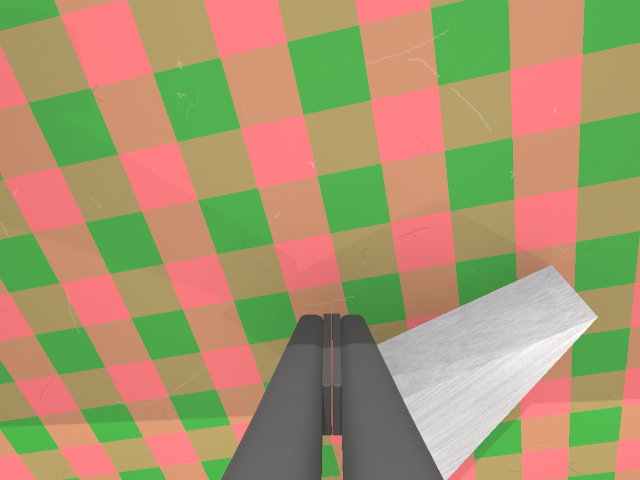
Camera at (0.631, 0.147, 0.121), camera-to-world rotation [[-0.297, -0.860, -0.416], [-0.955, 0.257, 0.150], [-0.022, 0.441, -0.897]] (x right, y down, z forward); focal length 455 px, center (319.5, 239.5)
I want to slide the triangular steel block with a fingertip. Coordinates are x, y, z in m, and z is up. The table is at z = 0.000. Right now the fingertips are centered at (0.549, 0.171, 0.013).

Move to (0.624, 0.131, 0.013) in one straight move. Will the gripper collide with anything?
No

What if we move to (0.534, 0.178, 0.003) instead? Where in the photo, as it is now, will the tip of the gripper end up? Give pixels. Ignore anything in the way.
(323, 357)

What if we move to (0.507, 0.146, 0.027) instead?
(451, 454)
